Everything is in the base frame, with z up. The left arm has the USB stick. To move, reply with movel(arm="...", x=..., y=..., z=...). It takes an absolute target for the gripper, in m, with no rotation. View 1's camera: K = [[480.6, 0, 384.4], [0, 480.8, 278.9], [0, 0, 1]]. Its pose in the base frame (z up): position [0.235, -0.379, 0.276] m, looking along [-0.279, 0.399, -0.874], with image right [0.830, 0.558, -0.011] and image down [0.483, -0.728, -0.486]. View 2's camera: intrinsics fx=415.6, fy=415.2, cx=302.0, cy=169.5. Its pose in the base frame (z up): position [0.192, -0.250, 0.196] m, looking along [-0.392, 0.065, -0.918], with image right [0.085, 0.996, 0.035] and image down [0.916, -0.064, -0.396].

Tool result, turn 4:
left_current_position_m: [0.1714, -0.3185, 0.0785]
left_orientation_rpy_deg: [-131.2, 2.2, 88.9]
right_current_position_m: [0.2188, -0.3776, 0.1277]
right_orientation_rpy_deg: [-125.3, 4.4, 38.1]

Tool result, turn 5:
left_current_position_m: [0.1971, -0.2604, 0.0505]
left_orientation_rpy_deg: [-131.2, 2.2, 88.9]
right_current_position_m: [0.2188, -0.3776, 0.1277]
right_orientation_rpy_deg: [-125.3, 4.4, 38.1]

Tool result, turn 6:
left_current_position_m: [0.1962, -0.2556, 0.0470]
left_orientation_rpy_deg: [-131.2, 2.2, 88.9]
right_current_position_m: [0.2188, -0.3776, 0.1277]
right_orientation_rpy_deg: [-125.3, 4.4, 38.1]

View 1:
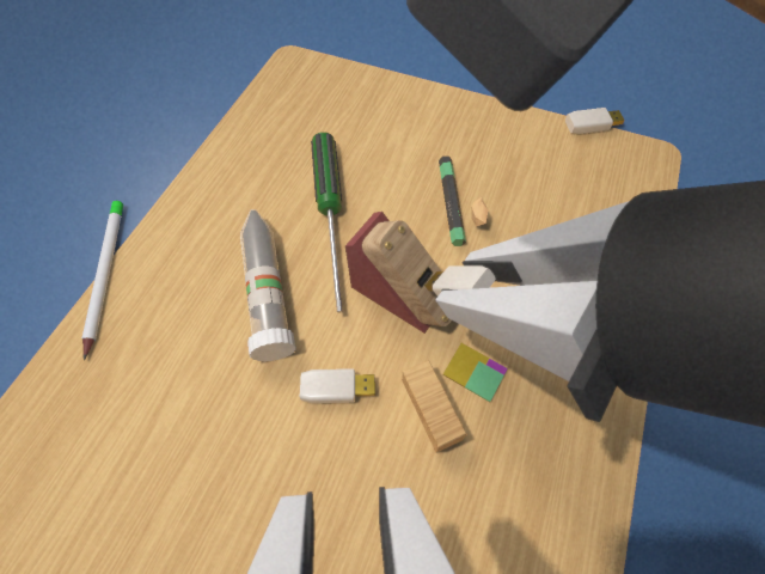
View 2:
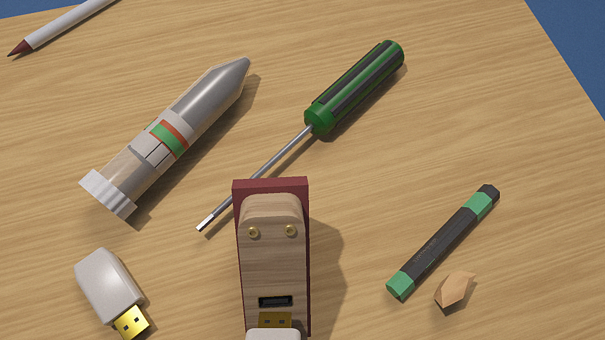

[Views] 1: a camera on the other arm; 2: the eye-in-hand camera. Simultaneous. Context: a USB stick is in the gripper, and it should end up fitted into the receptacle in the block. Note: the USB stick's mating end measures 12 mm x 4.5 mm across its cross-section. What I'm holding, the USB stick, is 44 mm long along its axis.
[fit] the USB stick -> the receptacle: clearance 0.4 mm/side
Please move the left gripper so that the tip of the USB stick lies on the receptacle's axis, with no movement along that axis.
movel(arm="left", x=0.1943, y=-0.2554, z=0.0491)
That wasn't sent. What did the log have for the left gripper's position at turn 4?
[0.1714, -0.3185, 0.0785]
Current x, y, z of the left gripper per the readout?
[0.1962, -0.2556, 0.0470]
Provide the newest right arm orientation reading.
[-125.3, 4.4, 38.1]
